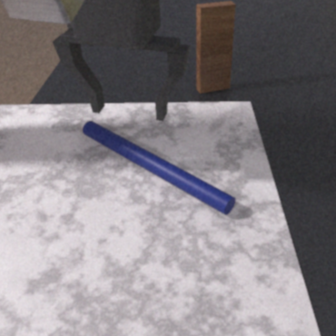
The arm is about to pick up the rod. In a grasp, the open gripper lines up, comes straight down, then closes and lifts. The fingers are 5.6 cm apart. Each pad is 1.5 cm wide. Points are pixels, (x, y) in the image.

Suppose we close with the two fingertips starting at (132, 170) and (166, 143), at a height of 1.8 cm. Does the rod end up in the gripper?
No.
